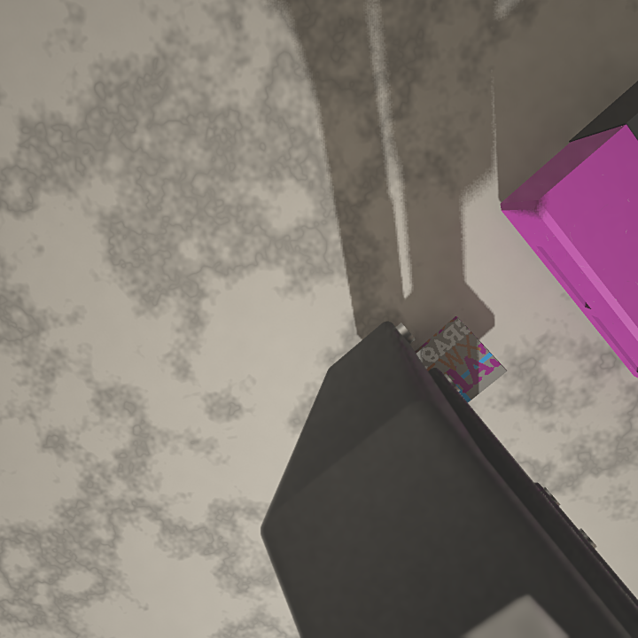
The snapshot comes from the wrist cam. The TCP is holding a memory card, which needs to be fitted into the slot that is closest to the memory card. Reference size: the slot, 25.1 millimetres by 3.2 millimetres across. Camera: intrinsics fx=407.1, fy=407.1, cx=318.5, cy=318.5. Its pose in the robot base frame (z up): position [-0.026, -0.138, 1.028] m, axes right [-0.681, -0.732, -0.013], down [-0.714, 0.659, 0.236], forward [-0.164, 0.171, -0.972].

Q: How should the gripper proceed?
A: It's lined up and straight, so guide it straight in.
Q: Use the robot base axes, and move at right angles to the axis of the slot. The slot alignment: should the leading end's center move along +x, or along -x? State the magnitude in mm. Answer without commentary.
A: 0.0 mm
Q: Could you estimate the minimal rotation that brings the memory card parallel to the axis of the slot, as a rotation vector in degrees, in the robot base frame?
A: [1, 0, -1]
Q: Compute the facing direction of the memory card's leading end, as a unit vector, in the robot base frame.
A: [0.02, -1.00, 0.02]
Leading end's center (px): x=482, y=343
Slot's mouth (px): x=564, y=277
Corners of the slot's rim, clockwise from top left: x=536, y=246, x=541, y=246, x=591, y=309, x=584, y=307
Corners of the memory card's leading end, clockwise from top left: x=456, y=315, x=458, y=317, x=507, y=370, x=504, y=368
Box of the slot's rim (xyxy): [536, 246, 591, 309]
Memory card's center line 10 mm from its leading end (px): x=456, y=364
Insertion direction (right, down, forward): [0.73, -0.66, -0.17]
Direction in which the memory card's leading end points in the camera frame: [0.72, -0.67, -0.19]
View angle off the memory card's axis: 87°
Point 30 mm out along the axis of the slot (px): x=483, y=343
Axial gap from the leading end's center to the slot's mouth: 30.2 mm
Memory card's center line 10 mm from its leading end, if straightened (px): x=456, y=364
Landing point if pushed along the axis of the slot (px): x=563, y=277
